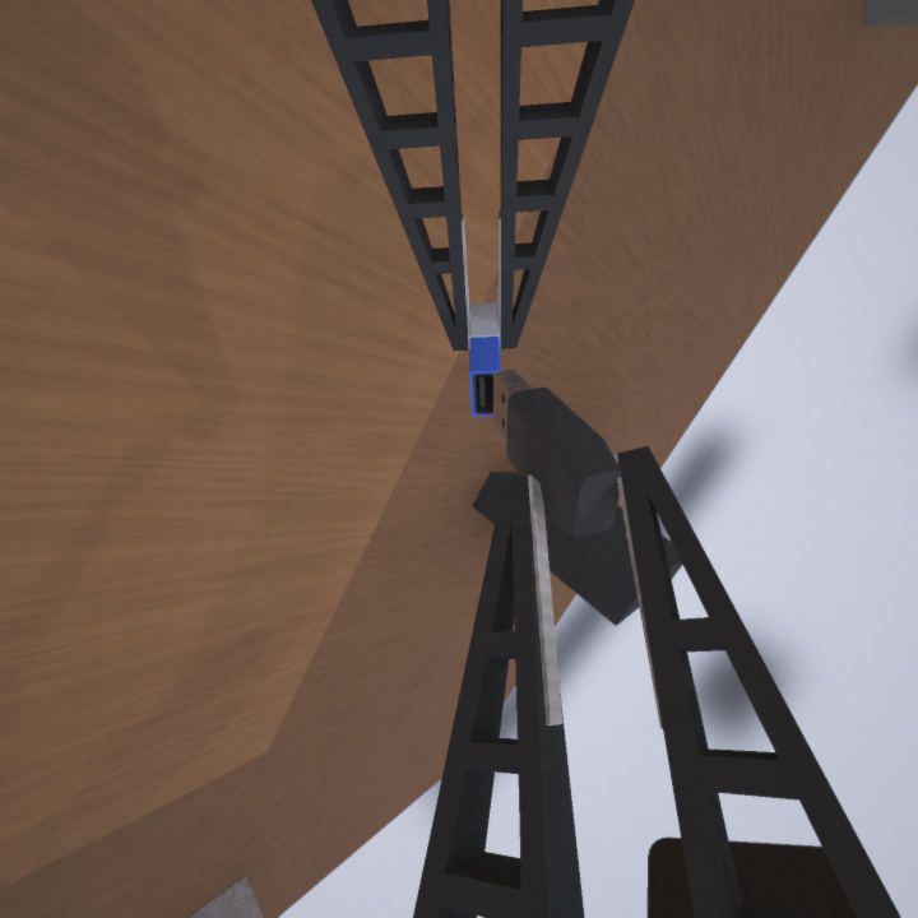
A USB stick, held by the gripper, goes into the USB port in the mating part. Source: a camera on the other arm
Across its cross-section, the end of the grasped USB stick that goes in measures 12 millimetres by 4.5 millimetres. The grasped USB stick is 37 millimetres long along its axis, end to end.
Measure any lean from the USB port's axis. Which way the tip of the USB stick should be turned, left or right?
It should be turned to the right.
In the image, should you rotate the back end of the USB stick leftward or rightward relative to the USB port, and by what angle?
Leftward, 19°
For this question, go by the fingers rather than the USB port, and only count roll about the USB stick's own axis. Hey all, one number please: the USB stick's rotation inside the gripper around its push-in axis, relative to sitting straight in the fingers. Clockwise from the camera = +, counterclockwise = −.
30°
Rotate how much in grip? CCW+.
+30°
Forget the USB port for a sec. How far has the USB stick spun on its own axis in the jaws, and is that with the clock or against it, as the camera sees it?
30 degrees with the clock
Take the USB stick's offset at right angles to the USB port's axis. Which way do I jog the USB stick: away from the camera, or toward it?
away
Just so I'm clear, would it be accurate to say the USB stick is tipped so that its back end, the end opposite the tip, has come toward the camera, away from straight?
Yes
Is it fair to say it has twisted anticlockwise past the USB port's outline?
No
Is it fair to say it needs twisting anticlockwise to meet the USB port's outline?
Yes
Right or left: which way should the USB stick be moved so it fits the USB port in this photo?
left
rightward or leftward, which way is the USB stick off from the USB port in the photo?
rightward
